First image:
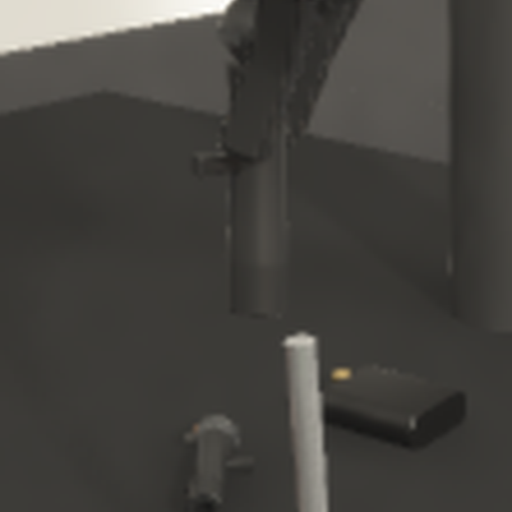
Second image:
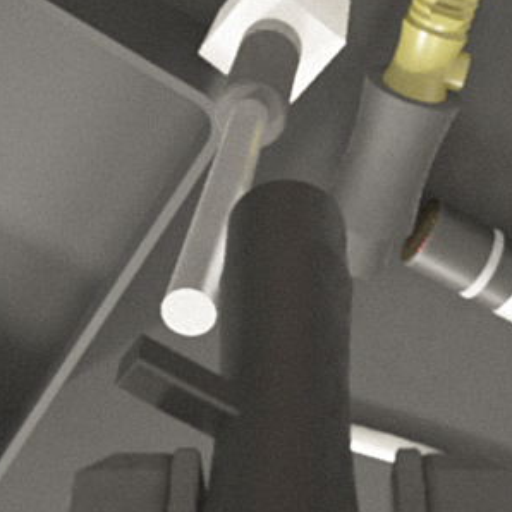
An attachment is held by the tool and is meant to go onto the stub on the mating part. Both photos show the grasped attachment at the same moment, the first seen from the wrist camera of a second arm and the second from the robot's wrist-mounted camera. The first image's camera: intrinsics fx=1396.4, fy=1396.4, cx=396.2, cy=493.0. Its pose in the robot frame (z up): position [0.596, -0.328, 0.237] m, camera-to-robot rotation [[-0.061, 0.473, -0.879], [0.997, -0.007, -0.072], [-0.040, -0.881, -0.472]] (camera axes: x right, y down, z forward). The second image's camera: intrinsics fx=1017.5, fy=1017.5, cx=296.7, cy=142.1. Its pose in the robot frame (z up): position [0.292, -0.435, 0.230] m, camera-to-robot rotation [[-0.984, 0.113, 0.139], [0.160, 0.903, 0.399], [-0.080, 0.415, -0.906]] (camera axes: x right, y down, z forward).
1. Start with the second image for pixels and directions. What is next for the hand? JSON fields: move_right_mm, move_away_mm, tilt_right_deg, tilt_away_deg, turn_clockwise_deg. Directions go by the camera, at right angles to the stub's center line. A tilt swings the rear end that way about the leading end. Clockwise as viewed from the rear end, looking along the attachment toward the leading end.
{"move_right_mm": -8.7, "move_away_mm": 15.8, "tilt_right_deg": -5, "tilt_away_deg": -3, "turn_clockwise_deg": 0}
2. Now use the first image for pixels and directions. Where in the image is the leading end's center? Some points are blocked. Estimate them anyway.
(256, 308)
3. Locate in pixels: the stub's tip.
(300, 341)
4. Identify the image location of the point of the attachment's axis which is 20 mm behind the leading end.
(257, 218)
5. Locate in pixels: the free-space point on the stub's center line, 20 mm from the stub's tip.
(293, 249)
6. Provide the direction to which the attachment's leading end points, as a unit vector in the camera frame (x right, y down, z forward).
[-0.05, 0.91, 0.42]
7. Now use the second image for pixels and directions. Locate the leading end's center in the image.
(286, 229)
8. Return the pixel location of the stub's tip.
(188, 312)
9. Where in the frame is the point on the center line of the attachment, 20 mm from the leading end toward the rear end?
(284, 345)
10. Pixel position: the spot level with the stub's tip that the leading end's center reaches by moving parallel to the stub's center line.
(288, 219)
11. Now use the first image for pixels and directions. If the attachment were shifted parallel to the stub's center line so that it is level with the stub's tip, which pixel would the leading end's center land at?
(257, 317)
